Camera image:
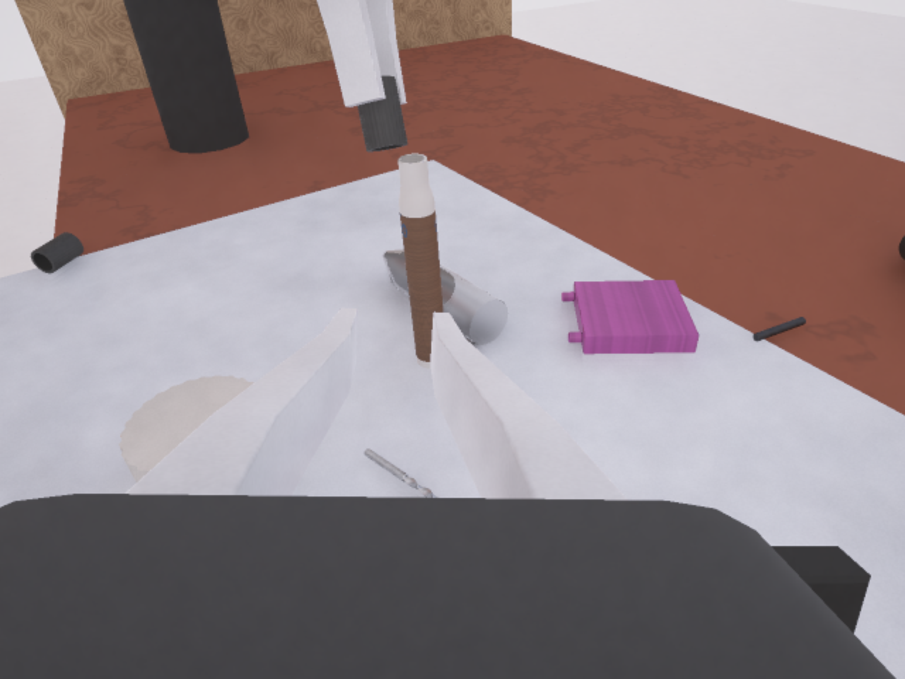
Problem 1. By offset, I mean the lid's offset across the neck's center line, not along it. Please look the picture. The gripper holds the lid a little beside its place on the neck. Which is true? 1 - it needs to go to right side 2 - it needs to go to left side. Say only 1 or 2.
1
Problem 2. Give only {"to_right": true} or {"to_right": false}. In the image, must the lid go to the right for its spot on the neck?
{"to_right": true}
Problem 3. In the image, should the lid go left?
No
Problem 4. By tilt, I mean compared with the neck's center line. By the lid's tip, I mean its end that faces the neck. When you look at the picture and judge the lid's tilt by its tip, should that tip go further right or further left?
The tip should go further left.
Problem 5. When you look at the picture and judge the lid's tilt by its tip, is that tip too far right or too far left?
The tip is too far right.
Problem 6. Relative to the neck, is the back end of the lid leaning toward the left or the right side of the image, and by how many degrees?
Toward the left side, 5 degrees
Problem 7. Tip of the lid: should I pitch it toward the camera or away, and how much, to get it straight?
Away, 24°
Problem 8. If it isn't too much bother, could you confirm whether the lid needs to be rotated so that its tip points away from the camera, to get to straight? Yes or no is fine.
Yes
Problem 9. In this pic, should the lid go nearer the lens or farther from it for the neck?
Nearer
